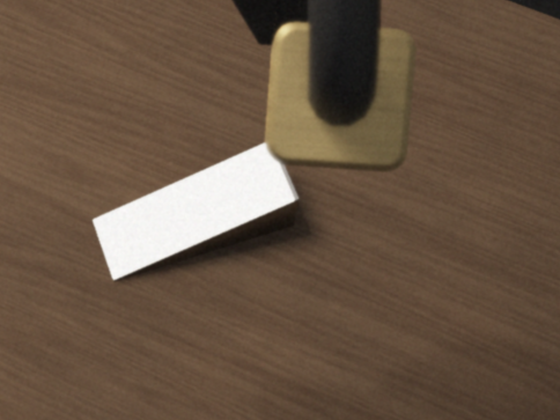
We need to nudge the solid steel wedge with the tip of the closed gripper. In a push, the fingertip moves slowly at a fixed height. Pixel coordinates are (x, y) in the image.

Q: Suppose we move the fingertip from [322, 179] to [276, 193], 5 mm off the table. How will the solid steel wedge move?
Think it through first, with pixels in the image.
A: In the image, it goes mostly left.
The center of mass is at [217, 207].
The push's line passes through the center of mass.
Pushing left, through the center of mass, slides it with almost no turn.
Answer: It slides along with almost no turn.
